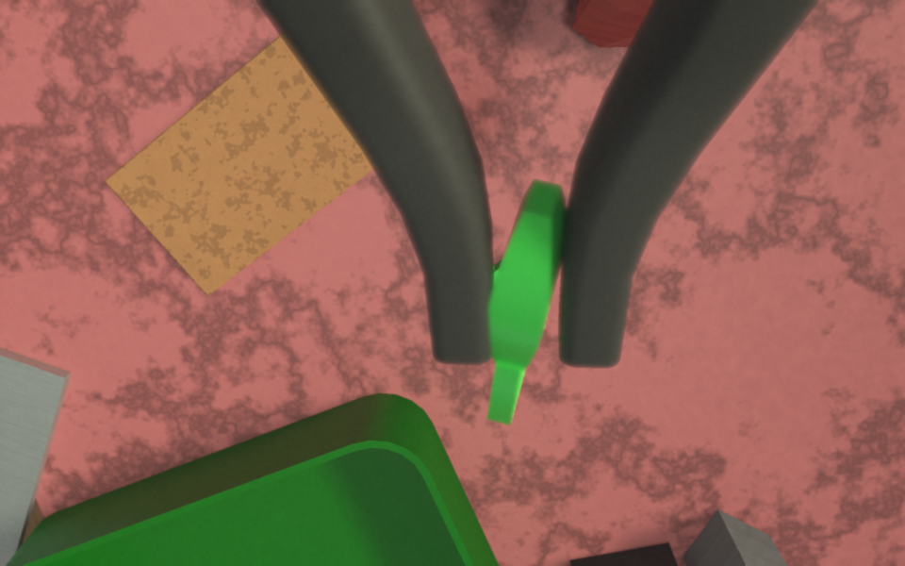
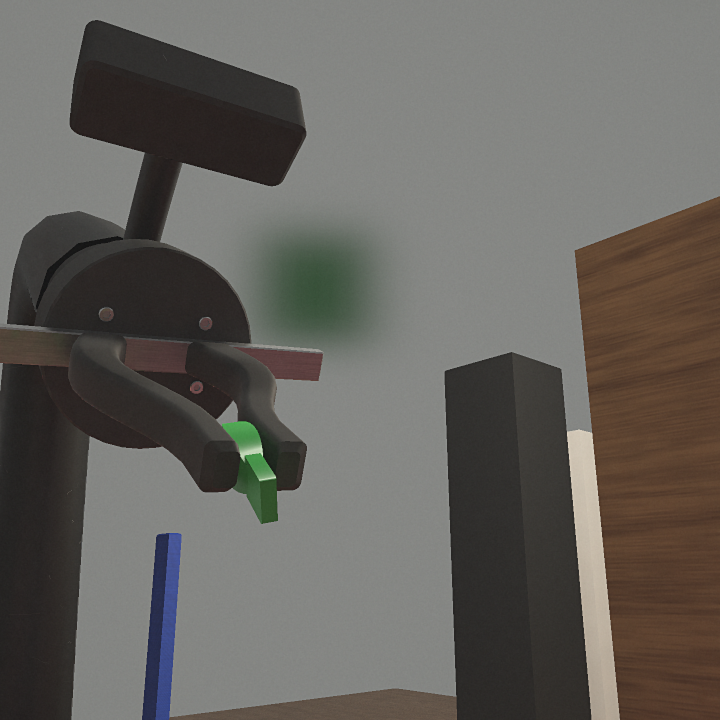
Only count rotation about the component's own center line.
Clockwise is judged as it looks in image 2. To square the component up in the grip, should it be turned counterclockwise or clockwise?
Clockwise
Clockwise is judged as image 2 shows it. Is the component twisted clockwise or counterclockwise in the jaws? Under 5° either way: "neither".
Counterclockwise
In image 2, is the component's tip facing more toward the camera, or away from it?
Toward
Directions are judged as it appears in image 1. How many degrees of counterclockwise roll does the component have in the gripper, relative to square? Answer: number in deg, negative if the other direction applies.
-12
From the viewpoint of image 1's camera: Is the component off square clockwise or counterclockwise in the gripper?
Clockwise
